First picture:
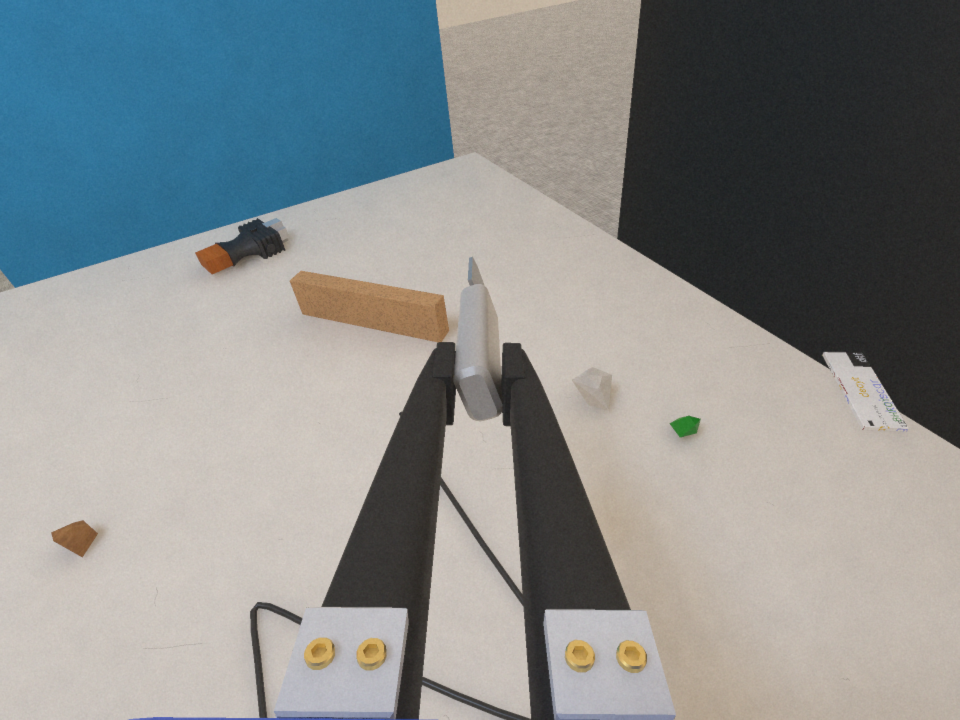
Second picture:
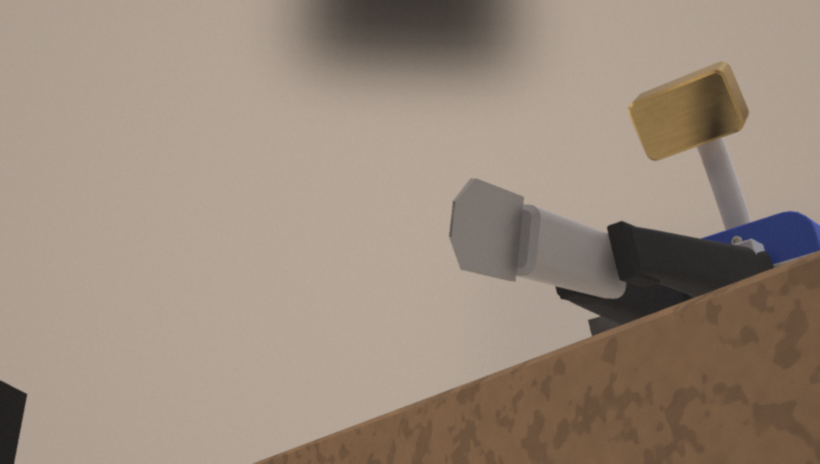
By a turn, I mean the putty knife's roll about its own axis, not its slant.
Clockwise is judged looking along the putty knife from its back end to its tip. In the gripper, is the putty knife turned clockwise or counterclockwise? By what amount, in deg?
Counterclockwise, 20°

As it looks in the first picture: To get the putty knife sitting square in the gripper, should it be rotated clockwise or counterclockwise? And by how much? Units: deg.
Clockwise, 20°

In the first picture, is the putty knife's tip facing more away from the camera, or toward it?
Away

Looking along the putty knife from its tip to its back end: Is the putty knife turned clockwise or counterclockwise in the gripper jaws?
Clockwise

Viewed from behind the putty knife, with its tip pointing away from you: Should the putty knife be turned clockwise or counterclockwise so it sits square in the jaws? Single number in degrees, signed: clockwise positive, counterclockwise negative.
+20
